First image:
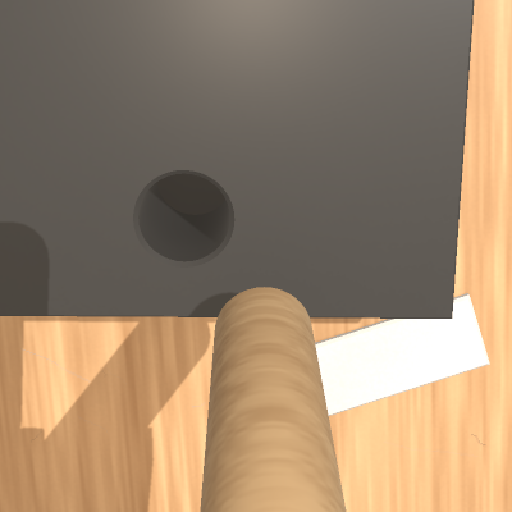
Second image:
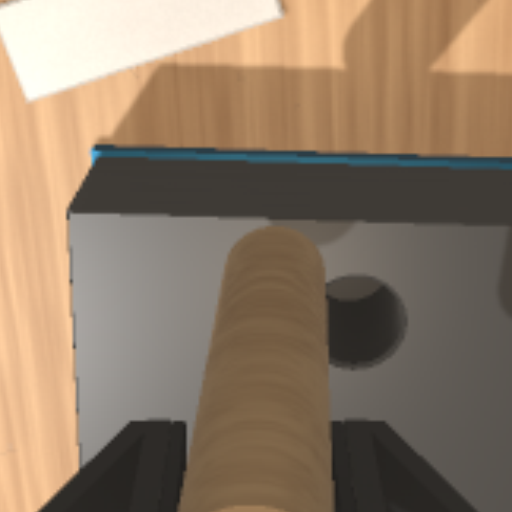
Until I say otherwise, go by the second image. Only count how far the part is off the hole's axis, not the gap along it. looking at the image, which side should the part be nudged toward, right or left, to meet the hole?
right

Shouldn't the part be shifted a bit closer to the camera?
No

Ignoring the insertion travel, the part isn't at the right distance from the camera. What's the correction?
Move it farther from the camera.
